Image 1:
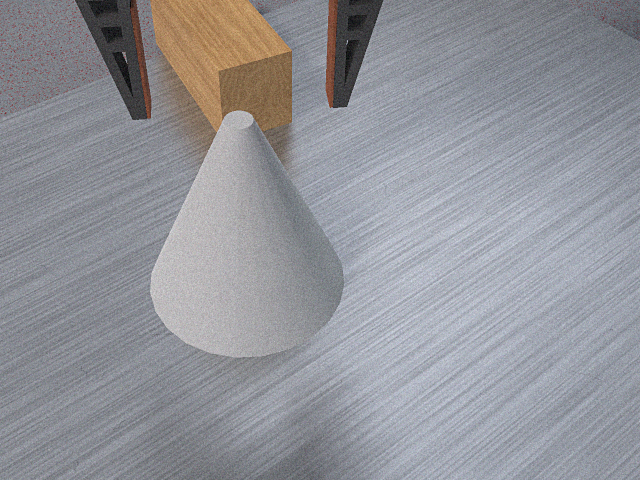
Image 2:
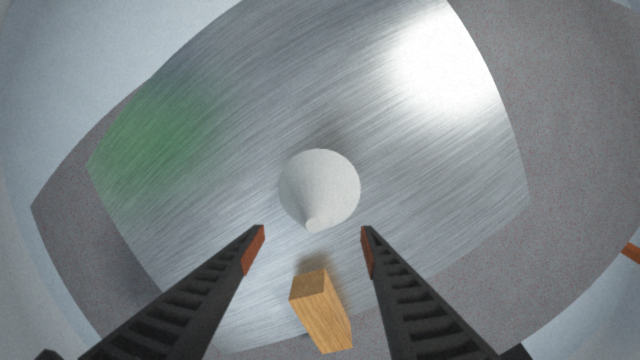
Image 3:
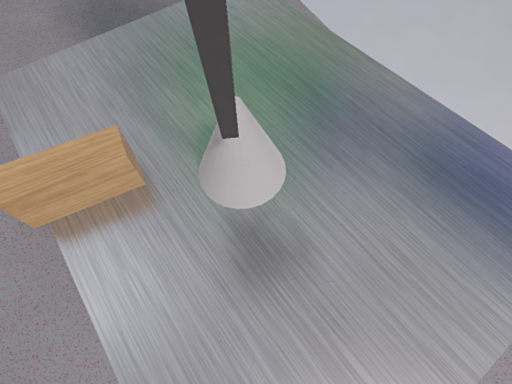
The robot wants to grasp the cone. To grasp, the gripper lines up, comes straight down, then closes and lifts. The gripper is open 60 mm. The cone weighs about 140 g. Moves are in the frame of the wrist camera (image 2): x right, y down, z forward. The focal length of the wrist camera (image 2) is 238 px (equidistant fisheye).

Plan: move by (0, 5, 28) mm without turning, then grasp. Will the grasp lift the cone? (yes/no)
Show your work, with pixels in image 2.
Open fingertips: (273, 230) and (354, 231)
Their height above the table: 60 mm
Way in: clear.
The fingers overlap it by 12 mm from their tips.
They meet a corner or a slope.
That's too steep for friction to hold.
Answer: no

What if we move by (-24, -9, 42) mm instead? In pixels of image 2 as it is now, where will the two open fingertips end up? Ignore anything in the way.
(247, 208) and (321, 210)

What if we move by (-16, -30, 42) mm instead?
(257, 183) and (331, 183)

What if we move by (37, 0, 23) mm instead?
(322, 225) and (403, 224)

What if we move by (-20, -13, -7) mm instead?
(230, 213) and (329, 215)
